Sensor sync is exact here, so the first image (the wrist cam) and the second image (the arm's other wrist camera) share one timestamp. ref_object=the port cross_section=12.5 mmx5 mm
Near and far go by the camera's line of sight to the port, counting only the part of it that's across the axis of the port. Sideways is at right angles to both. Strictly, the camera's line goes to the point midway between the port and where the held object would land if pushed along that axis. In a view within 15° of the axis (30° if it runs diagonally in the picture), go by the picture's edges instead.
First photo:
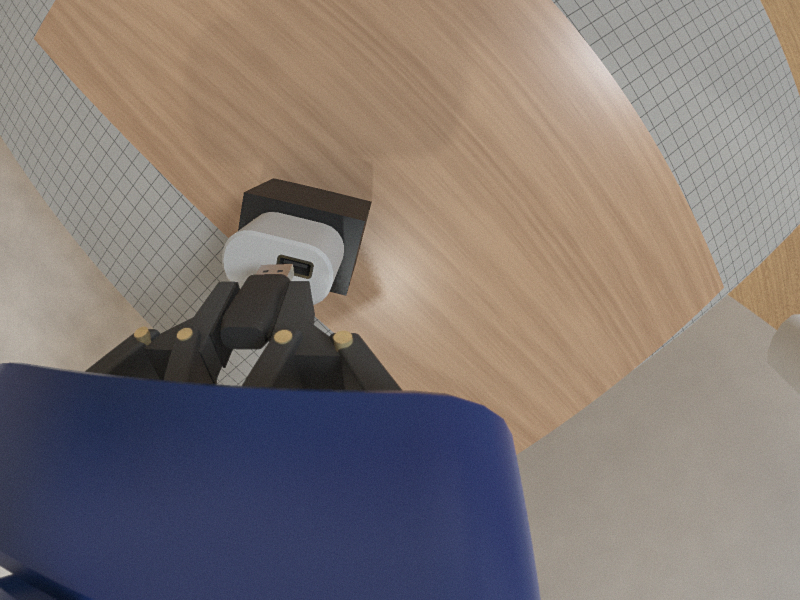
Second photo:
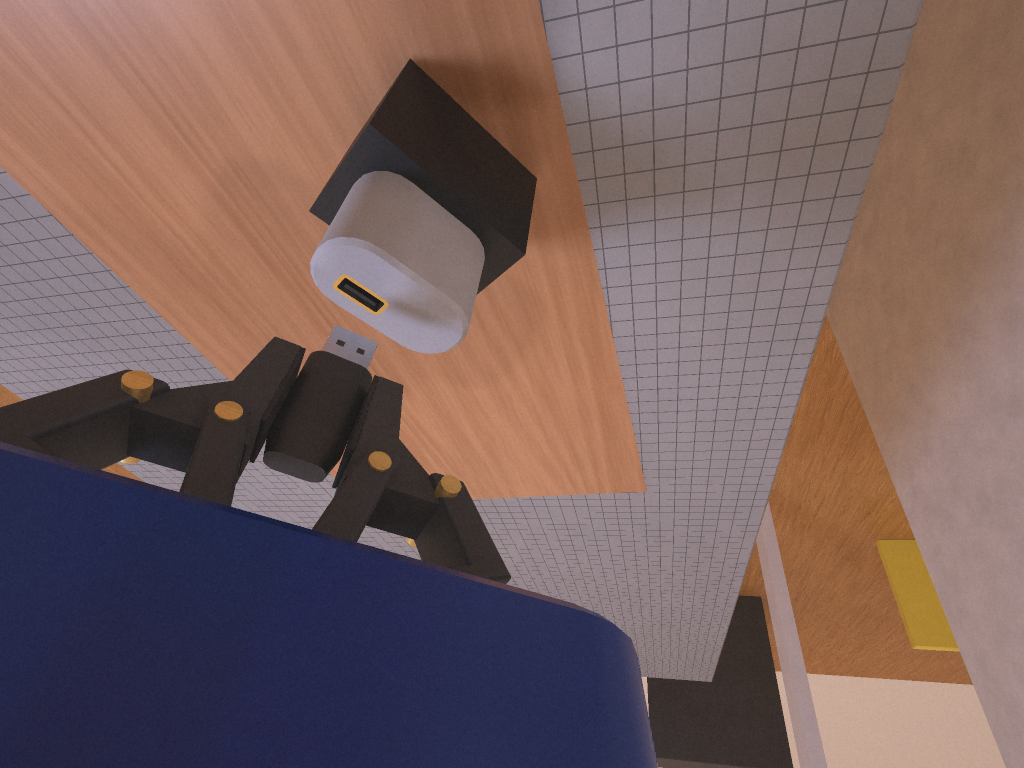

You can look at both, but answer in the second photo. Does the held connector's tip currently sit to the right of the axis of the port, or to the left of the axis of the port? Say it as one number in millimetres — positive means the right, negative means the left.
3.0
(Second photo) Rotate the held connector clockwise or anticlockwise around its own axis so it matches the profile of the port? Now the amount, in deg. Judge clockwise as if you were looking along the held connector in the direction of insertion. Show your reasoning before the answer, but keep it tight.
Across its tip, its midline runs from [333, 329] to [376, 347]
Matched to the port, that would run from [335, 325] to [374, 351]
So it's rolled about 16° anticlockwise
Answer: Clockwise, 16°
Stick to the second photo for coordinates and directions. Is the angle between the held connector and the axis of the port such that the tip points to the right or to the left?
Right
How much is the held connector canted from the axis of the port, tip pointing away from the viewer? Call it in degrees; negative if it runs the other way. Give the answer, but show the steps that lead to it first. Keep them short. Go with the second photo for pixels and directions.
If it were straight, the held connector would be seen about 51° from end-on
It's seen about 45° from end-on
Its back end leans 51 - 45 = 6° toward the viewer, so its tip points away from the viewer
Answer: 6
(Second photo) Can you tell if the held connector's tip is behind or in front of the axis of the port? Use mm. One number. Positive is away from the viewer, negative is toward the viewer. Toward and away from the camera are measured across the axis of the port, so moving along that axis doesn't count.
3.3
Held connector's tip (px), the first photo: [277, 269]
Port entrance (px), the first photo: [294, 266]
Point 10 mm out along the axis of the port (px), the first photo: [288, 276]
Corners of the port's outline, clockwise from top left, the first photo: [280, 257], [311, 264], [308, 276], [278, 268]
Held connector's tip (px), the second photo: [355, 338]
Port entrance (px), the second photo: [361, 295]
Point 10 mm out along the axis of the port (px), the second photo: [349, 320]
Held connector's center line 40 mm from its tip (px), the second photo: [298, 459]
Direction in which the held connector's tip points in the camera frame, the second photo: [0.09, -0.70, 0.71]
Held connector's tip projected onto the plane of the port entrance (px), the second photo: [368, 307]
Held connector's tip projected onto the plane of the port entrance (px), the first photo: [286, 258]
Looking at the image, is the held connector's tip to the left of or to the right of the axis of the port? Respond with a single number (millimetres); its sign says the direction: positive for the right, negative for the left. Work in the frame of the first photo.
-2.9
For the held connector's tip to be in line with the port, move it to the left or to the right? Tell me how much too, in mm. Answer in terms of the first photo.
Right, 2.9 mm
